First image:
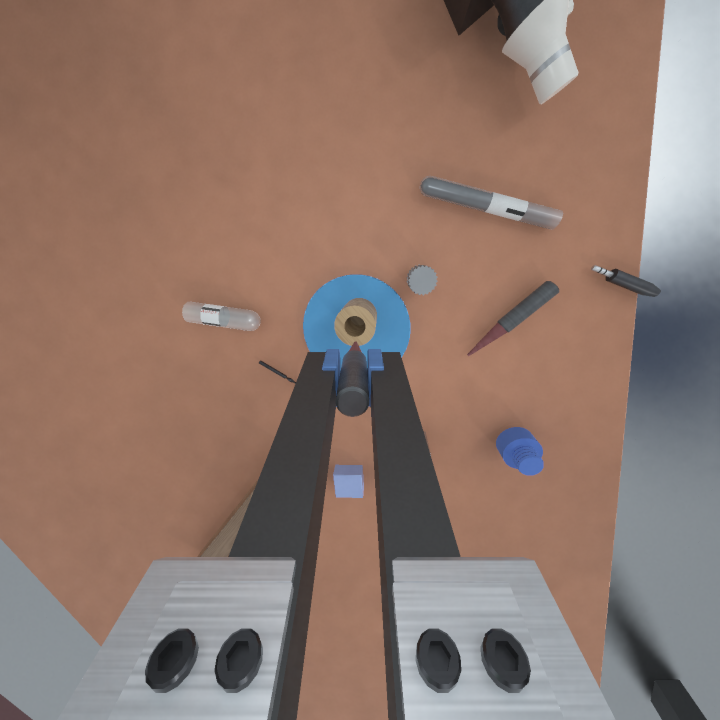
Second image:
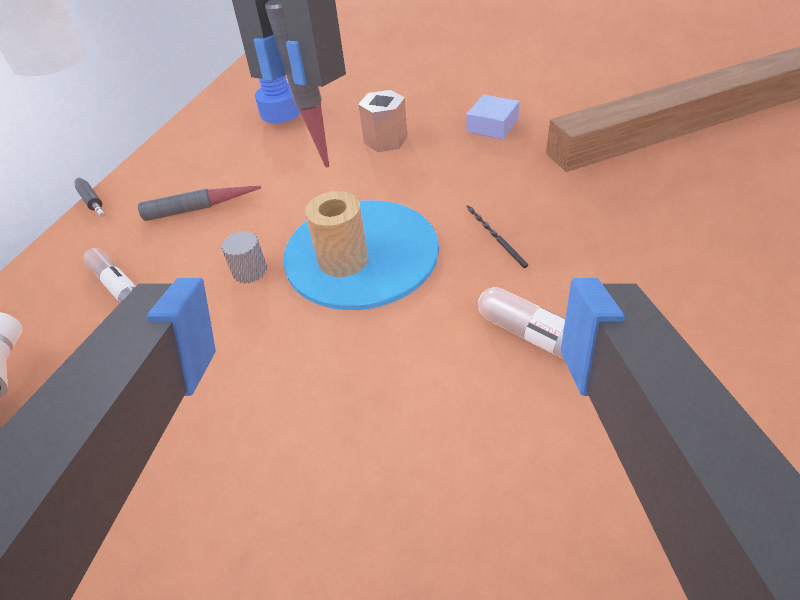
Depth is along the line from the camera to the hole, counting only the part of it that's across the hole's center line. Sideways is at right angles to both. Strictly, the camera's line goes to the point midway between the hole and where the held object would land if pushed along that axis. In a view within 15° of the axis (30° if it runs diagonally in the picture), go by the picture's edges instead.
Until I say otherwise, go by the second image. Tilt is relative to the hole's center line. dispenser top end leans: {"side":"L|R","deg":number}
{"side":"L","deg":4}
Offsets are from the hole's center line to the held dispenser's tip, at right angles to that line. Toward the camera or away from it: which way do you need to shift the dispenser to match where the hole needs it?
Toward
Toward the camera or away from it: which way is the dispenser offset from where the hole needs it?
Away
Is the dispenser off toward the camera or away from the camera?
away from the camera
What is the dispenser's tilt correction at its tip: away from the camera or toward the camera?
The tip needs 3° away from the camera.
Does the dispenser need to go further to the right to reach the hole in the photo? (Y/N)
N
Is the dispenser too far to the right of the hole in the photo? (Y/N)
Y
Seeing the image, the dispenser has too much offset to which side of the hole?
The right
